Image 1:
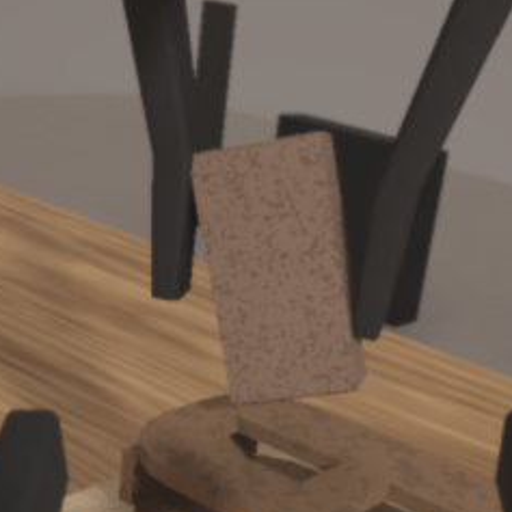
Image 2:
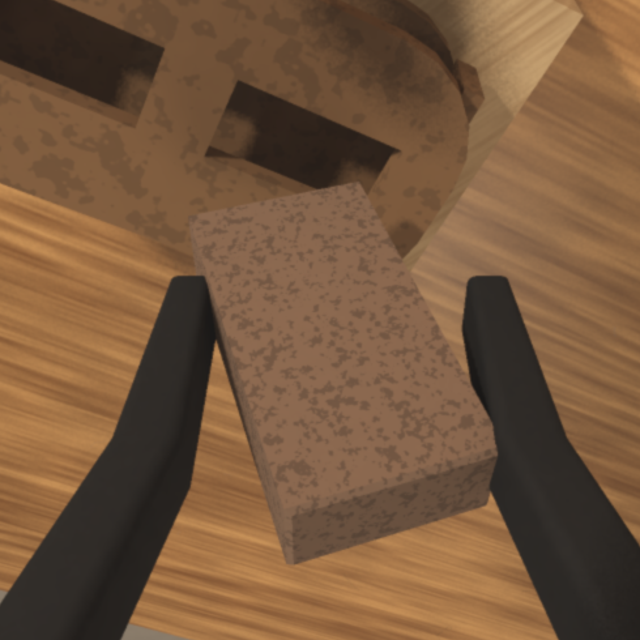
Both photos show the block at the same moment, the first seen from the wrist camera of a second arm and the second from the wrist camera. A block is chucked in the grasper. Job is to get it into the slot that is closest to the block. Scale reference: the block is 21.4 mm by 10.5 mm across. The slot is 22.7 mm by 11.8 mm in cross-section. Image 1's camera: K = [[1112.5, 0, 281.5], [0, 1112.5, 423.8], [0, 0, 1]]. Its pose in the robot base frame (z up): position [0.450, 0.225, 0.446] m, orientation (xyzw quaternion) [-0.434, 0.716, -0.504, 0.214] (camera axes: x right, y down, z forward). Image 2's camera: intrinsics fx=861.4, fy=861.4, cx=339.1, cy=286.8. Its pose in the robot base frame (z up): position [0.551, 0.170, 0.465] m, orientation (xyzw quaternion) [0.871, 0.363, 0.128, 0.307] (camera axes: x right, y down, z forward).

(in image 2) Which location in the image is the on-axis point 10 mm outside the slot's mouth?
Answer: (300, 195)
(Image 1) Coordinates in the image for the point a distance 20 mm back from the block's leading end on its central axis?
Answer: (281, 274)
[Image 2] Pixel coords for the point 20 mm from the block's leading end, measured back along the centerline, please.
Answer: (325, 344)
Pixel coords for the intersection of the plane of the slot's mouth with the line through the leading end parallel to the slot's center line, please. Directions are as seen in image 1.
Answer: (293, 438)
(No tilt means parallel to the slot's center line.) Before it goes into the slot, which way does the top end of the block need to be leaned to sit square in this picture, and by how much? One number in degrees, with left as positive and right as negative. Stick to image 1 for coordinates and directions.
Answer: -17°
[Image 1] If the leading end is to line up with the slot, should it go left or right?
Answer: Left
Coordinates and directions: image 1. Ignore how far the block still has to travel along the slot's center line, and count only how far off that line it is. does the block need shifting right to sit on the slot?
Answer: no
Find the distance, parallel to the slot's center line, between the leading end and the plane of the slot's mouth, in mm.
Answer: 9 mm
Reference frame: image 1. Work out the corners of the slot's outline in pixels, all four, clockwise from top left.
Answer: (194, 433), (239, 416), (343, 462), (300, 482)
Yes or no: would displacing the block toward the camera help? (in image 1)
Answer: Yes
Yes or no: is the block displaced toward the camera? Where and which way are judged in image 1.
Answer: No
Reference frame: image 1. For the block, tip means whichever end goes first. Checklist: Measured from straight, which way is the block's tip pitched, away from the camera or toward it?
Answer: The tip is pitched 11° toward the camera.
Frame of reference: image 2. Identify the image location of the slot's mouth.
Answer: (302, 153)
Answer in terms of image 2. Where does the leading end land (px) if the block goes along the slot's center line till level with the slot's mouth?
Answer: (279, 190)
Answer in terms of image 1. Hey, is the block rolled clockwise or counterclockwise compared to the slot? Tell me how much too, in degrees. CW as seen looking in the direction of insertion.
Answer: 26 degrees counterclockwise
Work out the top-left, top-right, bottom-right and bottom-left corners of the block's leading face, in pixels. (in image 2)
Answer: (192, 215), (352, 183), (350, 238), (199, 271)
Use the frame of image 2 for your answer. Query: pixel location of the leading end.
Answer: (275, 227)
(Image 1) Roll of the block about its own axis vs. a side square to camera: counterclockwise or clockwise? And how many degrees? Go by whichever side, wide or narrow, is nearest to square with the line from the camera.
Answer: 13 degrees clockwise
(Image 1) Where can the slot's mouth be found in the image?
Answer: (268, 447)
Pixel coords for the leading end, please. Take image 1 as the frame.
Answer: (300, 392)
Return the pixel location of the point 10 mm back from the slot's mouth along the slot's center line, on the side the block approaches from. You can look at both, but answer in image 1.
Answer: (275, 392)
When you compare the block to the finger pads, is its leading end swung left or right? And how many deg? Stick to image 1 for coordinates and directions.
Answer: 19 degrees right
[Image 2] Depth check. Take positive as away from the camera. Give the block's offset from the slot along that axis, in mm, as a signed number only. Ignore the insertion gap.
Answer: +6
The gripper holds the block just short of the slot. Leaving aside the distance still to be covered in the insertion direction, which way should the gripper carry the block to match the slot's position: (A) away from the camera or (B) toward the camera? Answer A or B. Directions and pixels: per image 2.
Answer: B
